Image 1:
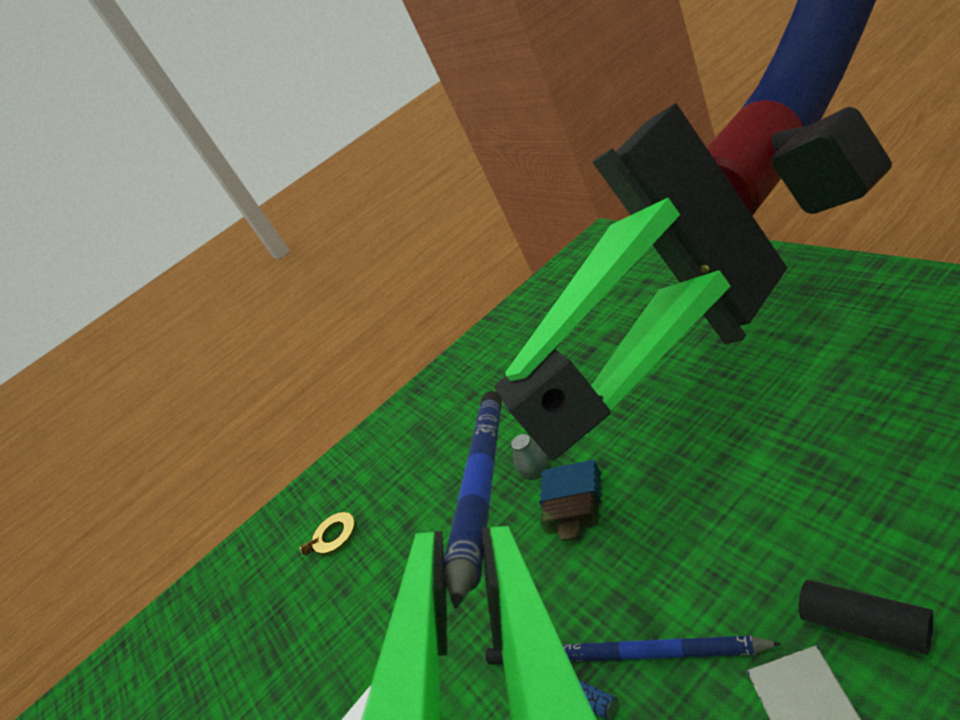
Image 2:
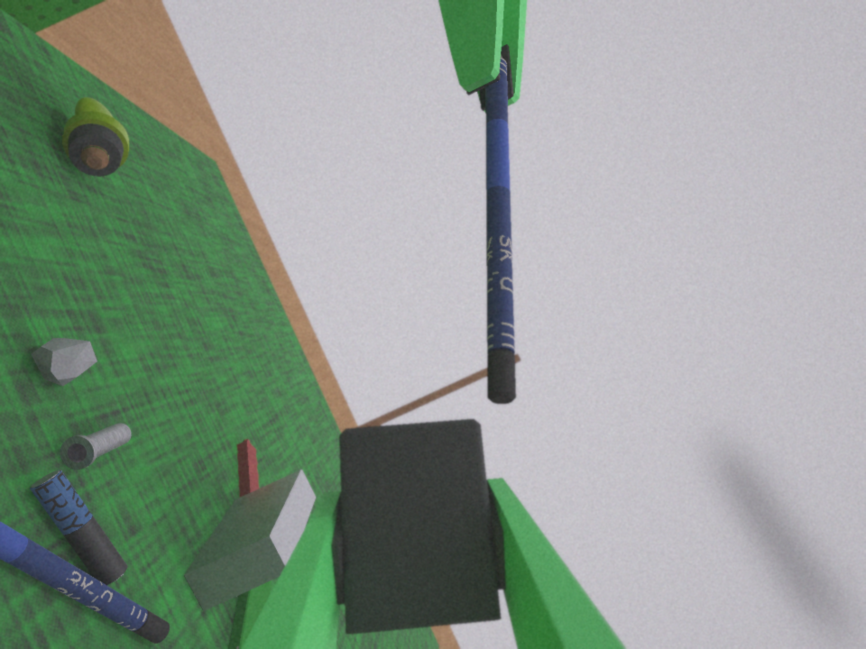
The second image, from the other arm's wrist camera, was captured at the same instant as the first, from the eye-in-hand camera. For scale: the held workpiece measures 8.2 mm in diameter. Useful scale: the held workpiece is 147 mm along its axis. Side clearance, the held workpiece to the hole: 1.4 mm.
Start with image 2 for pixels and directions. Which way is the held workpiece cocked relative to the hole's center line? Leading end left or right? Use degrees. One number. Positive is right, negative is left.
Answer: -6

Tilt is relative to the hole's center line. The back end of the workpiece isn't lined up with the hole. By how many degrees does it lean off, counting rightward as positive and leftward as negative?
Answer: +6°

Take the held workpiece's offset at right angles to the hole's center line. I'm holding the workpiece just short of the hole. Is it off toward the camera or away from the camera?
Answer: It's off away from the camera.

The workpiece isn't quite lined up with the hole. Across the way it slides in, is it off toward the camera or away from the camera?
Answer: away

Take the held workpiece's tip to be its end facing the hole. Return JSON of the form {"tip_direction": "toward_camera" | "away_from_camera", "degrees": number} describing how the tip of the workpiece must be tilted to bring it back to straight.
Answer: {"tip_direction": "away_from_camera", "degrees": 10}

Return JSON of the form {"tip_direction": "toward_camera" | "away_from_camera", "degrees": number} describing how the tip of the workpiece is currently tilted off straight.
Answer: {"tip_direction": "toward_camera", "degrees": 10}

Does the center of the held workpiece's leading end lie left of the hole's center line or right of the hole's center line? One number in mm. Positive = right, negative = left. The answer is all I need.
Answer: +18.6

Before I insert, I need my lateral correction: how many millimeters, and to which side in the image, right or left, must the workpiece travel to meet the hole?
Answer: 18.6 mm, left
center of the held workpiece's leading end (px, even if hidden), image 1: [491, 400]
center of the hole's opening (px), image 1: [554, 400]
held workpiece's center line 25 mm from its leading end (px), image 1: [488, 418]
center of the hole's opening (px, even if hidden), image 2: [433, 430]
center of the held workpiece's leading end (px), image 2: [501, 400]
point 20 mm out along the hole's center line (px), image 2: [427, 352]
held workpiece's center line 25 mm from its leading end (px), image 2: [500, 322]
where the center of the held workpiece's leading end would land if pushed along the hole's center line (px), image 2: [505, 435]
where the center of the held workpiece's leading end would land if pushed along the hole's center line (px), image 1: [488, 394]
